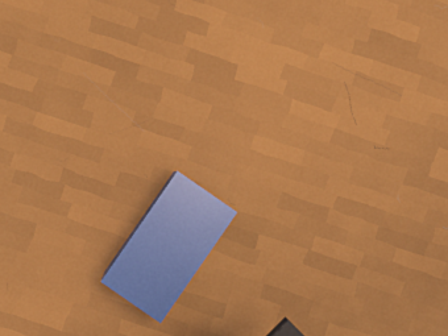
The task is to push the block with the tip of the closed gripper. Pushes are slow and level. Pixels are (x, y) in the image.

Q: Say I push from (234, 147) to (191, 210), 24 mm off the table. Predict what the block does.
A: It slides along with almost no turn.

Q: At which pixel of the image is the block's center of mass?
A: (167, 243)

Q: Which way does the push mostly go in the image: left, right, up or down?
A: down
